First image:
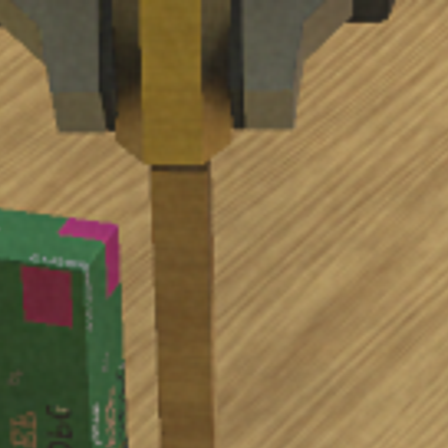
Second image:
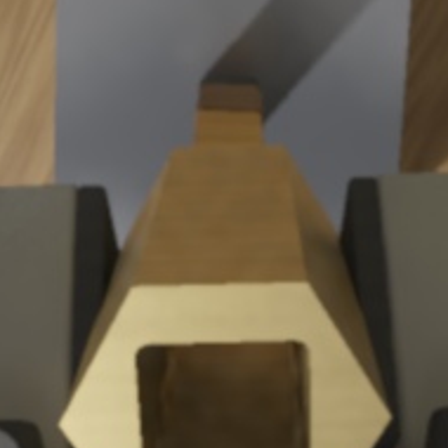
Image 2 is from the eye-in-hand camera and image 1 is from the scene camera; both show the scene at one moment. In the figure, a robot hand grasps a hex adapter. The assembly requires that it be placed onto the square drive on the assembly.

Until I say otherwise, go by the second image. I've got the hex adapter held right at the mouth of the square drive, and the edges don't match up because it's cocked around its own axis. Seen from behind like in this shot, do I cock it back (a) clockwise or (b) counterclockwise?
a

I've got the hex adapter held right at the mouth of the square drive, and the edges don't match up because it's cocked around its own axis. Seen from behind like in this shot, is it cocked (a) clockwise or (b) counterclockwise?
b

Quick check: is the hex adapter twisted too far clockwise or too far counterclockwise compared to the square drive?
counterclockwise

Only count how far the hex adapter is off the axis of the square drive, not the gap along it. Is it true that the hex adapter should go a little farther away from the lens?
Yes

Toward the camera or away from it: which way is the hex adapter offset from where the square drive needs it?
Toward

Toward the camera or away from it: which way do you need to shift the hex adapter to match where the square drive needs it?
Away
